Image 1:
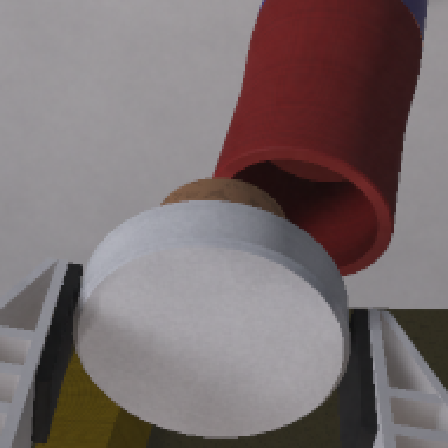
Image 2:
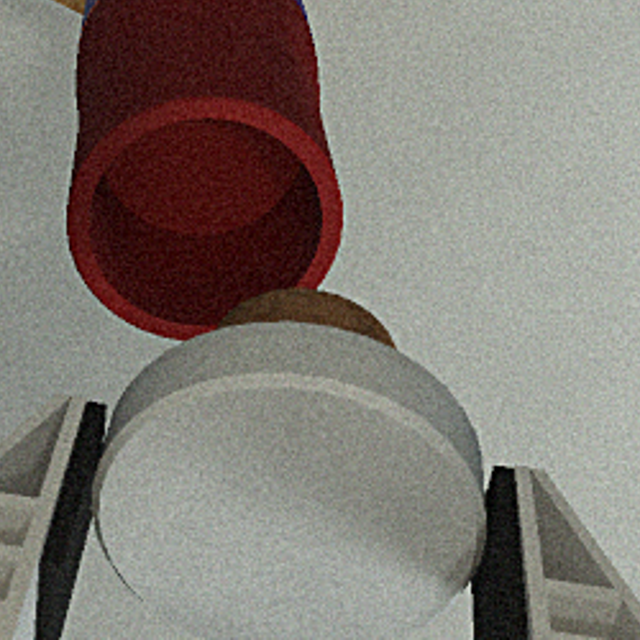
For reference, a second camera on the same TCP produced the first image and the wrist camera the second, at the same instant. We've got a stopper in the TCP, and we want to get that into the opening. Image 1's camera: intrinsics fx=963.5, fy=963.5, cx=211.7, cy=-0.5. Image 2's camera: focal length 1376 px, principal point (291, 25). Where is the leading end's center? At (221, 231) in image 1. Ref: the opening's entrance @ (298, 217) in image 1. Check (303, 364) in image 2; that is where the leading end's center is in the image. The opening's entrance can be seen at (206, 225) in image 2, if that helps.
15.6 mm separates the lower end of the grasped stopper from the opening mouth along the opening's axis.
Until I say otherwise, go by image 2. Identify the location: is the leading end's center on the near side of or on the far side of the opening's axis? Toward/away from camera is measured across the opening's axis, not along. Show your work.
Image 2: leading end at (303, 364), opening at (206, 225)
Image 1: leading end at (221, 231), opening at (298, 217)
Let g be the gap along the axis, d the offset away from image 2's camera, and s the offset to the right in image 2
s ≈ 10.0 mm
In image 2 it looks 17.3 mm out along the axis: 0.48 g + 0.88 d - 0.05 s = 17.3
In image 1 it looks 5.4 mm out along the axis: 0.75 g - 0.65 d + 0.13 s = 5.4
Solving: g = 15.6 mm, d = 11.7 mm
Answer: Far side
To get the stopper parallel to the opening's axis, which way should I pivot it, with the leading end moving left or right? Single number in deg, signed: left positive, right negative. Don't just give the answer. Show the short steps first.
Leading end at (303, 364)
20 mm back along its center line: (290, 491)
If it were straight, that would be at (320, 472)
The difference has a component of 32.1 px left
At about 9.35 px/mm, that's 32.1 / 9.35 = 3.4 mm
Its tail end leans asin(3.4 / 20) = 10° that way, so its leading end points right
Answer: 10
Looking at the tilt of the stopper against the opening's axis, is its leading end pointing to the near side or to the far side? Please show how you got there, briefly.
If it were straight, the stopper would be seen about 35° from end-on
It's seen about 42° from end-on
Its tail end leans 42 - 35 = 7° to the far side, so its leading end points to the near side
Answer: Near side
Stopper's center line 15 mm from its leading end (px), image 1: (214, 295)
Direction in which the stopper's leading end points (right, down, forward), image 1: [0.08, -0.47, 0.88]
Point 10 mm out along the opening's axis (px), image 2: (208, 265)
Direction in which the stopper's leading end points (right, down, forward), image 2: [0.08, -0.47, 0.88]
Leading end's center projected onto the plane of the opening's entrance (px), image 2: (292, 295)
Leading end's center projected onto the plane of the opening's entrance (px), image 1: (240, 167)
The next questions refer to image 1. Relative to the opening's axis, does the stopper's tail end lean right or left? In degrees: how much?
8° right
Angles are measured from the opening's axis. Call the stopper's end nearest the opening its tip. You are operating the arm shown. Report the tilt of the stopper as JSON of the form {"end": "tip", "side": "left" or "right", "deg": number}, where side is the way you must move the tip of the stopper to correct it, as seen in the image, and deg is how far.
{"end": "tip", "side": "right", "deg": 8}
